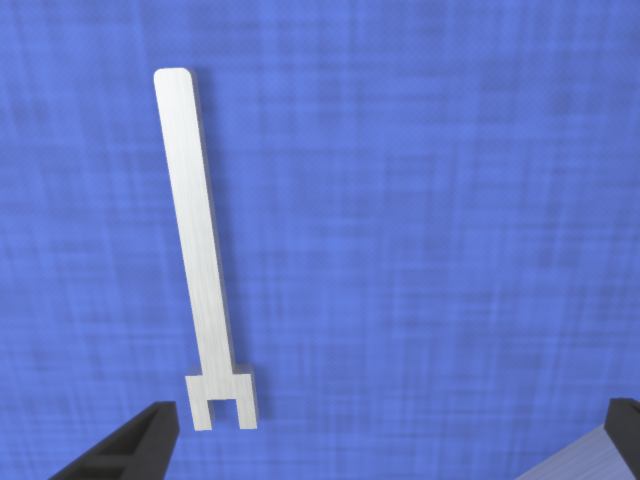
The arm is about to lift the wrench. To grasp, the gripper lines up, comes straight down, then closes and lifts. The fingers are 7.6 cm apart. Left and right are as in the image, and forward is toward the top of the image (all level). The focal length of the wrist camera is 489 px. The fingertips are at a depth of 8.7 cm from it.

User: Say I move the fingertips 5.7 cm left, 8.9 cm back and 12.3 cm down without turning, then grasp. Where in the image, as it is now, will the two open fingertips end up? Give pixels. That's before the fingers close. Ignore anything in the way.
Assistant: (152, 385) and (309, 383)

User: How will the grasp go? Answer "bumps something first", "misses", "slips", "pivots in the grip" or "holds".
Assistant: holds
